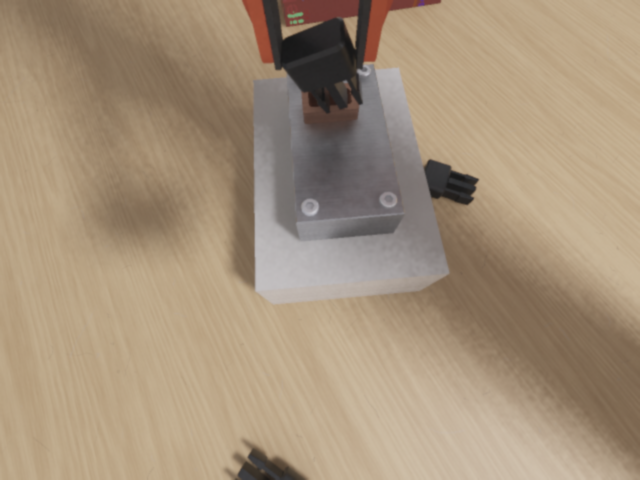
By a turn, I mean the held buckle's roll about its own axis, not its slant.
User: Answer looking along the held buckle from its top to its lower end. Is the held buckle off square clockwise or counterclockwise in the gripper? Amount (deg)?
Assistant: Counterclockwise, 3°
